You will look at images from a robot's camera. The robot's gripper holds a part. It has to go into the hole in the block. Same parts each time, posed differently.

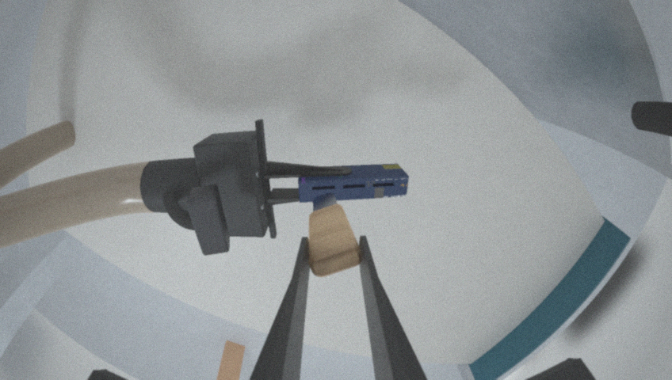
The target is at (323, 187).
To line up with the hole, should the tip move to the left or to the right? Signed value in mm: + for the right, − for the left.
1.6

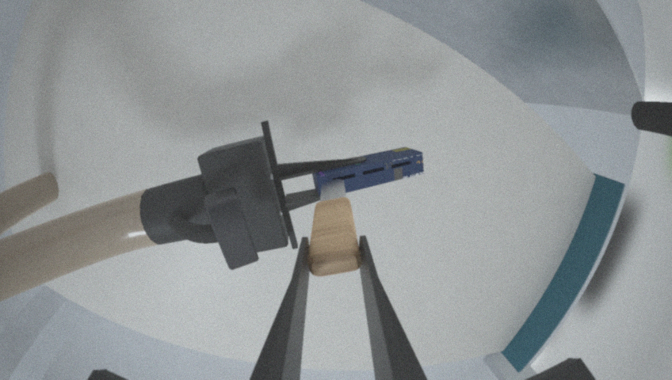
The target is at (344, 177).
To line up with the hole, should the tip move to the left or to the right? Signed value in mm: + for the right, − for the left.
10.4

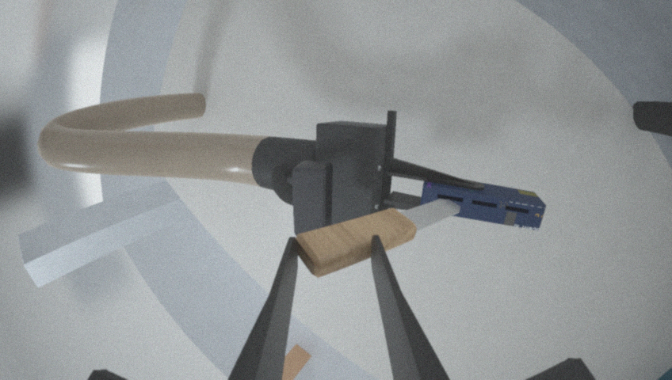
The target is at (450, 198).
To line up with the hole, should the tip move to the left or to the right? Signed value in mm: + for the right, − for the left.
-3.5

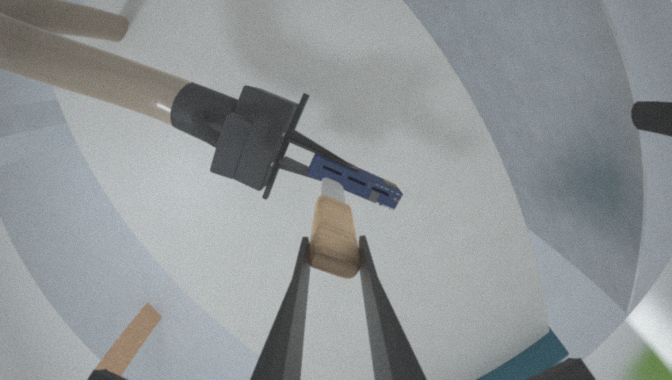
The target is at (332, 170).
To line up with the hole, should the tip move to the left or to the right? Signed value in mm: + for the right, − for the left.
-0.1

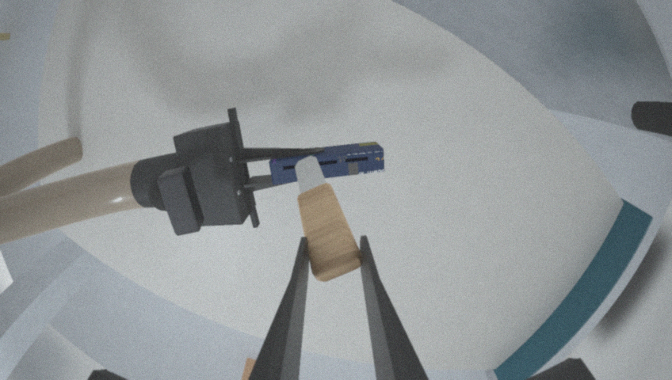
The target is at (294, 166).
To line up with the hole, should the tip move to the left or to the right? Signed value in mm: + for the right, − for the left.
-6.4

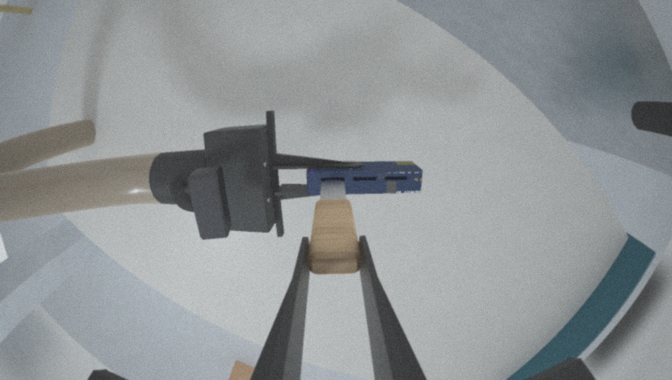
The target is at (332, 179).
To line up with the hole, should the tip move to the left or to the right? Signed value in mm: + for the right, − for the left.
0.0

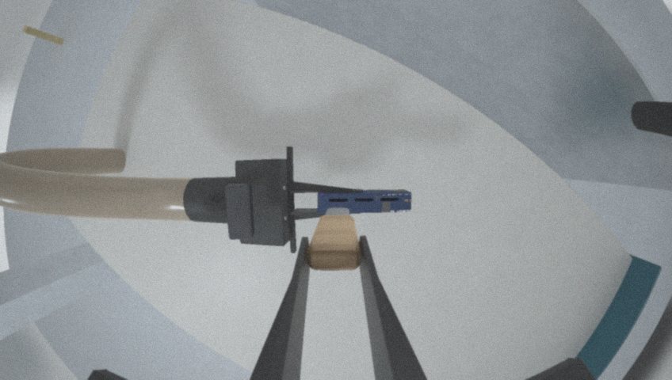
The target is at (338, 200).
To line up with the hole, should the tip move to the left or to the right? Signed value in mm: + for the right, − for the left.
-0.6

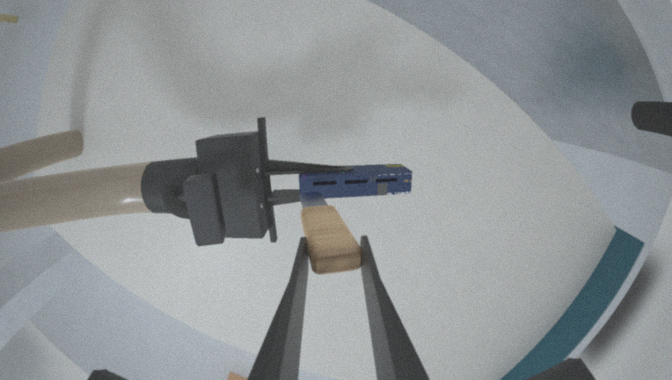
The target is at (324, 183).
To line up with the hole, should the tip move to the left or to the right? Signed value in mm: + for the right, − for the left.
13.6
